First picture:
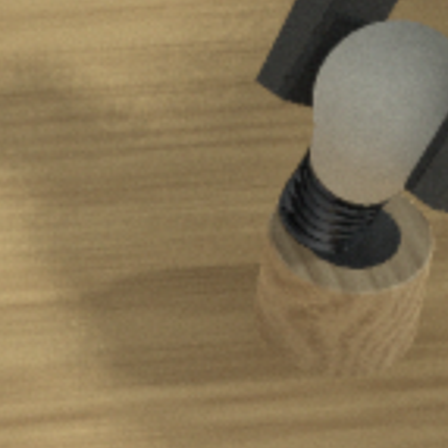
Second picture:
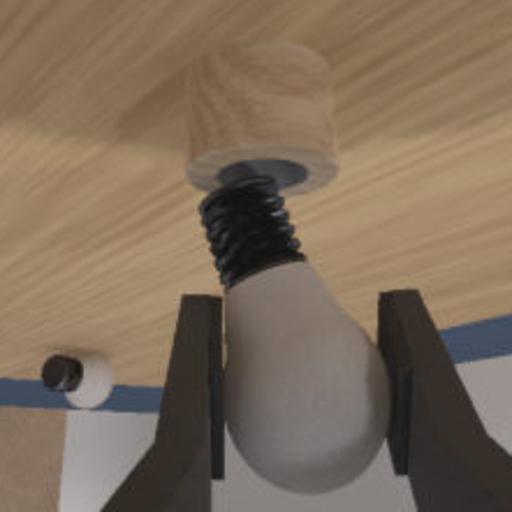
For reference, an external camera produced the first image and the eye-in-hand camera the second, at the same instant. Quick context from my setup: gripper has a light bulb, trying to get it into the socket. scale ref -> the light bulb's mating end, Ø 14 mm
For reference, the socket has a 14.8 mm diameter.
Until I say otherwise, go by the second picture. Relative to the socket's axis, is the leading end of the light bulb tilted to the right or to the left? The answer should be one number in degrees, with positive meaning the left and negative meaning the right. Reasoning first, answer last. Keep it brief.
Leading end at [237, 195]
30 mm back along its center line: [308, 400]
If it were straight, that would be at [243, 414]
The difference has a component of 65.8 px to the right
At about 7.37 px/mm, that's 65.8 / 7.37 = 8.9 mm
Its tail end leans asin(8.9 / 30) = 17° that way, so its leading end points to the left
Answer: 17

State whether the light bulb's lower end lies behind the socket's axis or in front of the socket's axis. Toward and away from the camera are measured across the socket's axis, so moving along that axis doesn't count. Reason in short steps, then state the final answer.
The second picture: leading end at [237, 195], socket at [262, 175]
The first picture: leading end at [320, 216], socket at [351, 233]
Let g be the gap along the axis, d the offset away from the second picture's camera, and s the offset to the right in the second picture
s ≈ -4.1 mm
In the second picture it looks 2.8 mm out along the axis: 0.94 g + 0.34 d + 0.01 s = 2.8
In the first picture it looks 1.6 mm out along the axis: 0.72 g - 0.57 d - 0.38 s = 1.6
Solving: g = 2.1 mm, d = 2.6 mm
Answer: Behind
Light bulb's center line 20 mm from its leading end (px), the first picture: [371, 139]
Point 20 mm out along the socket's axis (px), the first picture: [370, 132]
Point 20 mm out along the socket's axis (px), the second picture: [269, 313]
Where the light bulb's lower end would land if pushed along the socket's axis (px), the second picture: [236, 182]
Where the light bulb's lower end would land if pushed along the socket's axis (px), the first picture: [318, 226]

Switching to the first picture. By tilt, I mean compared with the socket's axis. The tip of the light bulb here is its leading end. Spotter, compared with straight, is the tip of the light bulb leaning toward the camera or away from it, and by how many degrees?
Away from the camera, 9°

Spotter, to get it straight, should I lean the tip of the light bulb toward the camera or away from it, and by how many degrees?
Toward the camera, 9°
